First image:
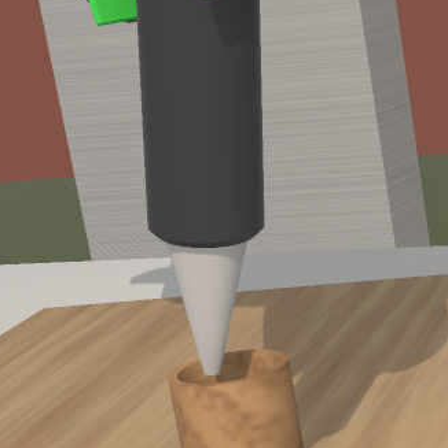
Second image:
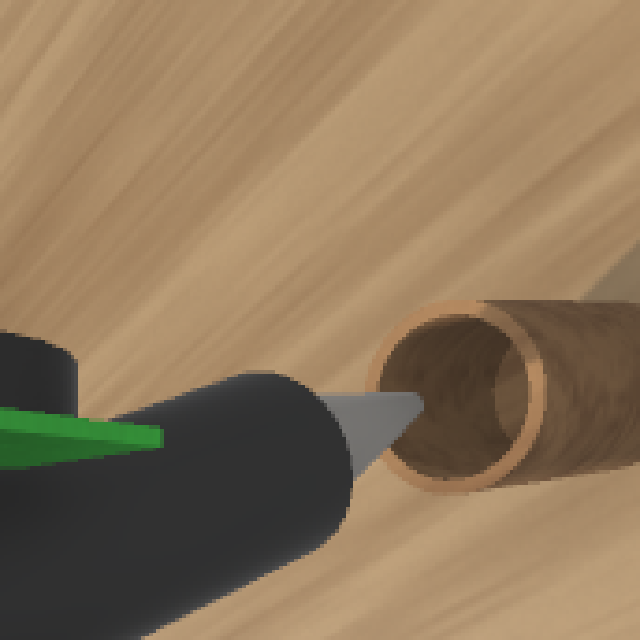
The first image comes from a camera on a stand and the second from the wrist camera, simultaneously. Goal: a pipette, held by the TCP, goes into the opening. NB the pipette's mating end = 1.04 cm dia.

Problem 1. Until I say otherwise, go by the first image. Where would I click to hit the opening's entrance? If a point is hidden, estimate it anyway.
[228, 367]

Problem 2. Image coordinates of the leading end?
[211, 372]

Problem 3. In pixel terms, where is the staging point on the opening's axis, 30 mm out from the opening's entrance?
[187, 142]

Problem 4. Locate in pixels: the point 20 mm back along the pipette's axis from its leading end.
[206, 225]

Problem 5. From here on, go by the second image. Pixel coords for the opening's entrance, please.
[449, 398]

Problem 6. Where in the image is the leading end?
[412, 404]

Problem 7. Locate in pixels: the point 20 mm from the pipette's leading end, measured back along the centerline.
[267, 466]

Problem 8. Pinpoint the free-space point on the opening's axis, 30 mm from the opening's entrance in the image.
[202, 416]

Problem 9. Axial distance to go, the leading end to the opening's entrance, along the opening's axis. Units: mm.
0 mm

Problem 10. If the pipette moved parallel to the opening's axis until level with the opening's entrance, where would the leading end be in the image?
[414, 404]

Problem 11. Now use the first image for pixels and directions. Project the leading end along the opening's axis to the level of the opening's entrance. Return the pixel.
[212, 374]

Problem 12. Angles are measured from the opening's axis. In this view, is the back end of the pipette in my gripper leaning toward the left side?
No

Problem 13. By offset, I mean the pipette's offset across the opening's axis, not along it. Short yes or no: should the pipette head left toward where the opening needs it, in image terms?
No

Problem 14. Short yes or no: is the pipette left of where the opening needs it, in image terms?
Yes

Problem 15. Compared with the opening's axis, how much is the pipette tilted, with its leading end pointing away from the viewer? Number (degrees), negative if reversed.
8

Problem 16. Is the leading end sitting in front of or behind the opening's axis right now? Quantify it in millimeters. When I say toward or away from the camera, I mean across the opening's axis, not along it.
2 mm in front

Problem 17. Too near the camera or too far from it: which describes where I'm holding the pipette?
Too near the camera.

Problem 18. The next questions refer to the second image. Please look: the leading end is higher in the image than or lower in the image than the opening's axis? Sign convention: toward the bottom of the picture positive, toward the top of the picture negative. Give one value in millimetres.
0
